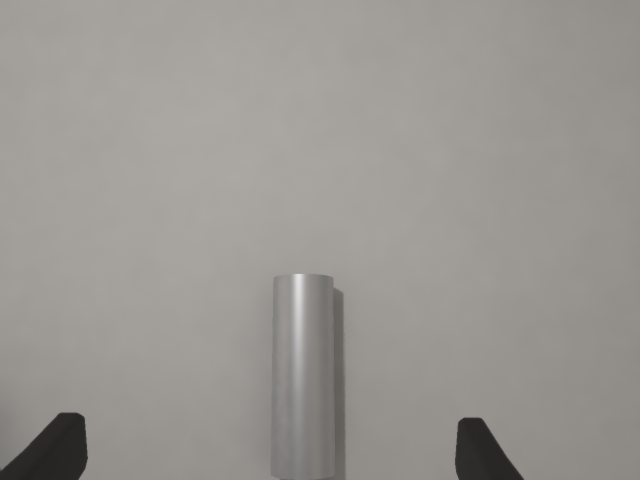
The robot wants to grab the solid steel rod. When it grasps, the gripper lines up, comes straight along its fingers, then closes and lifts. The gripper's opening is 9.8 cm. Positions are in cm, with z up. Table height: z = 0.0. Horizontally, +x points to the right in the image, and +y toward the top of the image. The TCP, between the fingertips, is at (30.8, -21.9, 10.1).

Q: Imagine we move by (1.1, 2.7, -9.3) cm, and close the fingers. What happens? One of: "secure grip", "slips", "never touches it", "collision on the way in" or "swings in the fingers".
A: secure grip

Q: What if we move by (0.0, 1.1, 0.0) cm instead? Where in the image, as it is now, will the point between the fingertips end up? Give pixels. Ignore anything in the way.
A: (272, 398)

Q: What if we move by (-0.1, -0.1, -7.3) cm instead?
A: (281, 419)
